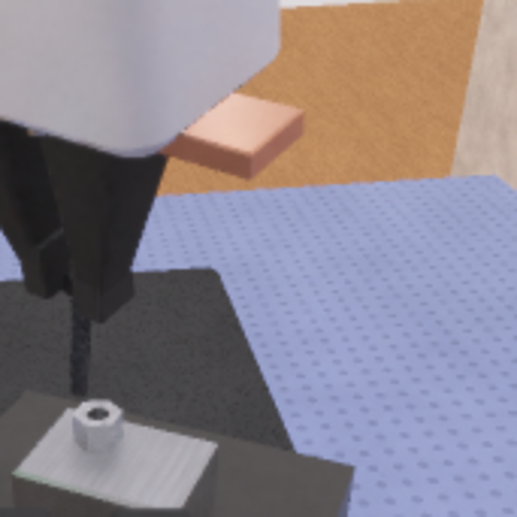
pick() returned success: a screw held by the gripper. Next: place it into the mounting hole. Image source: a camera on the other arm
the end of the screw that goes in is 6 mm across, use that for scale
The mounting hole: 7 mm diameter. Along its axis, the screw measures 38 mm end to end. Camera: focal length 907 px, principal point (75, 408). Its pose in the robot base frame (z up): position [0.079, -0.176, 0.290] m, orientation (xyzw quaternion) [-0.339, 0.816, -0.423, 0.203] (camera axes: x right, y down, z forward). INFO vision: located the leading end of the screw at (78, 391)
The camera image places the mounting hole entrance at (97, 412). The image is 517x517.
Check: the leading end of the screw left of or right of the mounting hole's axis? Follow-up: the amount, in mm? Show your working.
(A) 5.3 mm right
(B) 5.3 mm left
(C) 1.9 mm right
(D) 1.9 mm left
Tip at (78, 391), mounting hole at (97, 412)
Gap along the axis ≈ 12.2 mm
Pushed straight in, it lands at (80, 425)
Its miss has a component of 17.5 px left
Scale that way ≈ 3.28 px/mm
Offset = 17.5 / 3.28 = 5.3 mm
Answer: B
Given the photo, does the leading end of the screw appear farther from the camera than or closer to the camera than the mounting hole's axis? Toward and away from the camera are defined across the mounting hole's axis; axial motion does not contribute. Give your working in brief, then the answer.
Tip at (78, 391), mounting hole at (97, 412)
Gap along the axis ≈ 12.2 mm
Pushed straight in, it lands at (80, 425)
Its miss has a component of 11.3 px closer to the camera
Scale that way ≈ 1.87 px/mm
Offset = 11.3 / 1.87 = 6.0 mm
Answer: closer
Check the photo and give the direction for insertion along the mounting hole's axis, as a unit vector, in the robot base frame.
[0.00, 0.00, -1.00]
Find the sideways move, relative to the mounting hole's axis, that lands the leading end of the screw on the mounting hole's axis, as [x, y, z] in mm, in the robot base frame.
[0.8, -8.0, 0.0]
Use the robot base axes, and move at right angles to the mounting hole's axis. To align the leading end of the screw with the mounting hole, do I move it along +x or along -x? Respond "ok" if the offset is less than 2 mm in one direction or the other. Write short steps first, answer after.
Move right ≈ 5.3 mm, along [-0.68, -0.73, 0.00]
Move farther from the camera ≈ 6.1 mm, along [0.73, -0.68, 0.00]
x: 5.3 × -0.68 + 6.1 × 0.73 = 0.8 mm
Answer: ok
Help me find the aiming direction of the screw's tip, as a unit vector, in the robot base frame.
[0.05, 0.05, -1.00]
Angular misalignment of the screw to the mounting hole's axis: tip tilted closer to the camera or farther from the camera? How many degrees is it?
0 deg
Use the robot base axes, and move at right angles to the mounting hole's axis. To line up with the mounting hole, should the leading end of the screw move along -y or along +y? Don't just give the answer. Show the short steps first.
Move right ≈ 5.3 mm, along [-0.68, -0.73, 0.00]
Move farther from the camera ≈ 6.1 mm, along [0.73, -0.68, 0.00]
y: 5.3 × -0.73 + 6.1 × -0.68 = -8.0 mm
Answer: -y
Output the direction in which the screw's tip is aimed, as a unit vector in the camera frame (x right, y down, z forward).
[-0.03, 0.82, 0.57]
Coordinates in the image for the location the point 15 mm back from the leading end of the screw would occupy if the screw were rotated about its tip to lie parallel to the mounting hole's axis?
(76, 347)
